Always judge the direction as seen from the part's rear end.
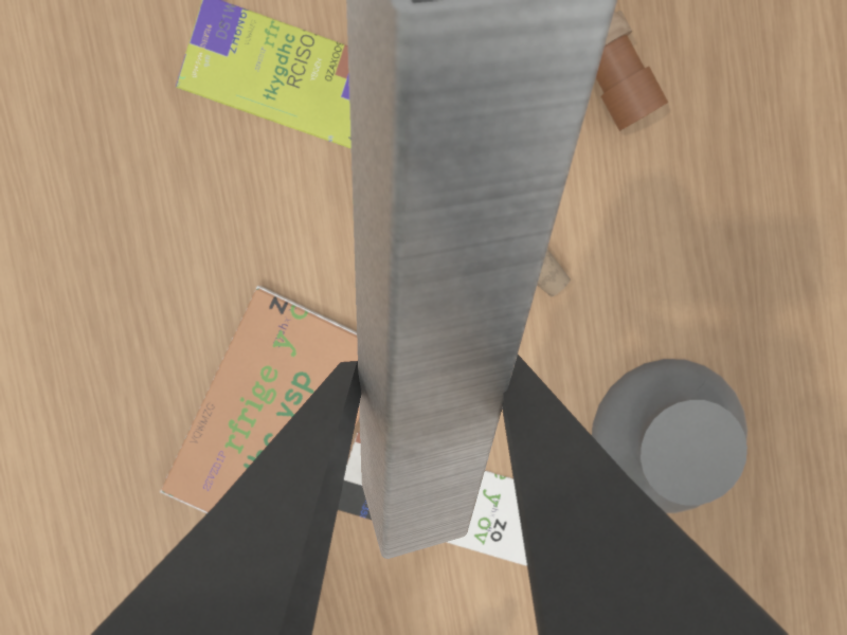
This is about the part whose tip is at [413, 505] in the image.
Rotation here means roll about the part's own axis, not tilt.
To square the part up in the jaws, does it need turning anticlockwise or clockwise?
clockwise

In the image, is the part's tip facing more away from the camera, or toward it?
away
